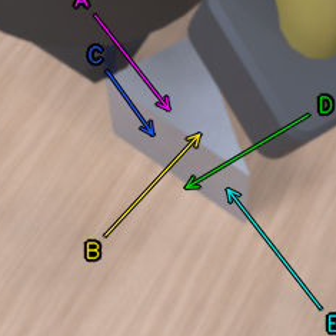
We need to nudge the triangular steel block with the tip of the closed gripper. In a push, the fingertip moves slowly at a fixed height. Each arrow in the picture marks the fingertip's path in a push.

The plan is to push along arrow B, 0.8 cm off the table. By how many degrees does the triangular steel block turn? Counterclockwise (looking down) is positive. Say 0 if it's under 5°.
51
